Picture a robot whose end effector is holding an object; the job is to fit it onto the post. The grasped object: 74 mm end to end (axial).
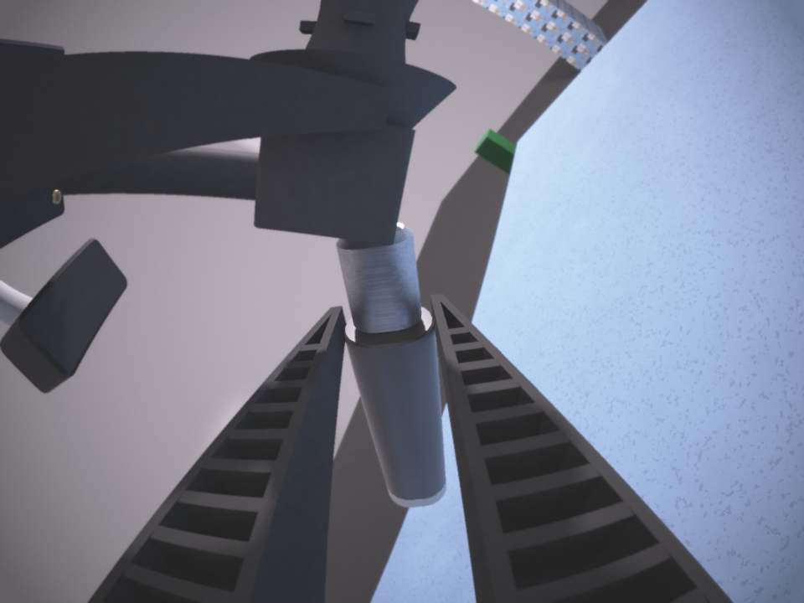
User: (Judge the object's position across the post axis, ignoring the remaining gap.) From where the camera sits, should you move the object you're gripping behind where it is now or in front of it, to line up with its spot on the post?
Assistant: Behind
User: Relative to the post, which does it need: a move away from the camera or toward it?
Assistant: away
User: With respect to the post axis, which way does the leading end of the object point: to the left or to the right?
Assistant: left
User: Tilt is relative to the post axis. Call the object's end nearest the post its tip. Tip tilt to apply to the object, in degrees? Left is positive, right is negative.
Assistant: -18°
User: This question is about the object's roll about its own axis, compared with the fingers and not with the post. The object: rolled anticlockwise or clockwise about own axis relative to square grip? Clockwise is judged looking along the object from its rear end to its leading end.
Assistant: clockwise
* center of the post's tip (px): [372, 230]
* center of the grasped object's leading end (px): [329, 221]
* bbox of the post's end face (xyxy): [342, 222, 403, 238]
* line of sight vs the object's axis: 75°
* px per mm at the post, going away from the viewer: 1.2
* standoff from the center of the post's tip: 5.5 mm
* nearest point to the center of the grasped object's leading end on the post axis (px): [369, 209]
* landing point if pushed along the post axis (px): [333, 242]
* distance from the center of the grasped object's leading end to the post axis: 10.9 mm
